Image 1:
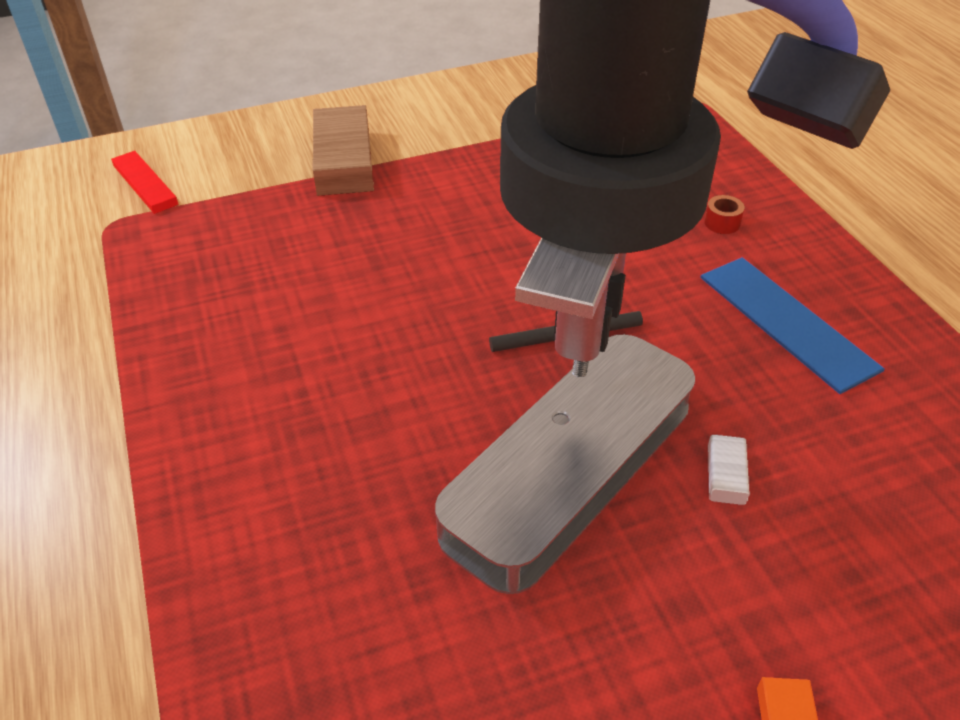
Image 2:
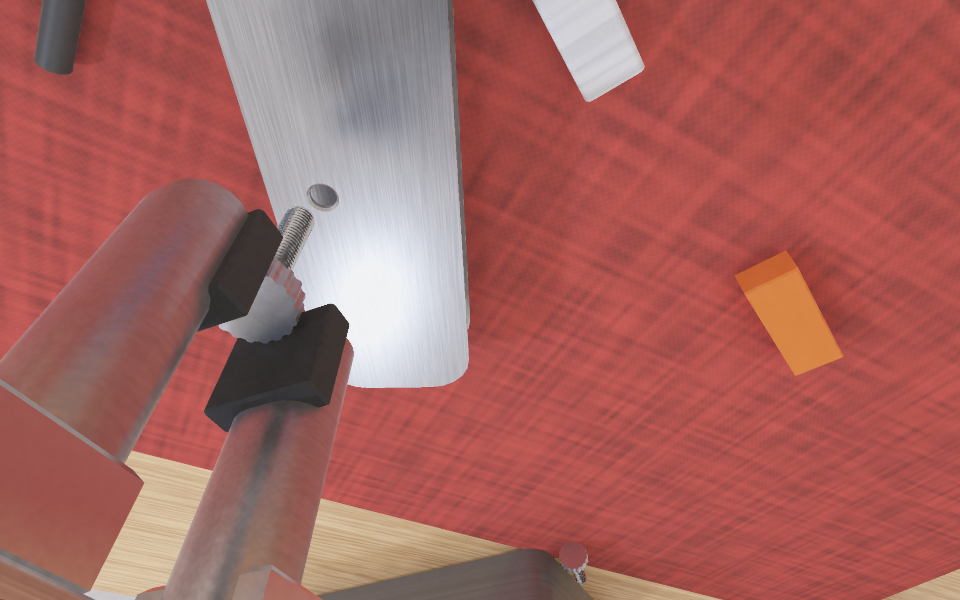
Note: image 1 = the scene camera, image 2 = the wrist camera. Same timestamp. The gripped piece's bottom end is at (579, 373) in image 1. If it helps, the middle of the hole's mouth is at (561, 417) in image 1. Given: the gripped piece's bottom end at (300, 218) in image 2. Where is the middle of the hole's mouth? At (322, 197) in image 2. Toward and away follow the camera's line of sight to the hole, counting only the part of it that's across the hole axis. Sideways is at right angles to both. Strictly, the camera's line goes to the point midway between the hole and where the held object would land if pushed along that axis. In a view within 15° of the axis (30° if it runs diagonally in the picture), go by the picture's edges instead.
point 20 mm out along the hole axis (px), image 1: (563, 384)
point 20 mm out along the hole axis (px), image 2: (302, 247)
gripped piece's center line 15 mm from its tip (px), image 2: (278, 258)
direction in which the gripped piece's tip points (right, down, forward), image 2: [-0.01, -0.59, 0.81]
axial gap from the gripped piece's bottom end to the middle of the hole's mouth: 21 mm
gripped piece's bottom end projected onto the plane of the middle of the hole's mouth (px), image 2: (323, 167)
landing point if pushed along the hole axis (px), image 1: (575, 408)

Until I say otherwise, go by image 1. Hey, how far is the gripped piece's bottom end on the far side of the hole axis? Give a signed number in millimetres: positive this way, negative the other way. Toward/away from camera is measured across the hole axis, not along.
6

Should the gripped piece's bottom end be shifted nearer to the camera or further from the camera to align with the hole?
nearer

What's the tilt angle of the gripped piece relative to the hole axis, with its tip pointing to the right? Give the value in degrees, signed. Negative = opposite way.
-4

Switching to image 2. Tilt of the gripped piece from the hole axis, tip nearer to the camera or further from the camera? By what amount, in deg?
further, 5°
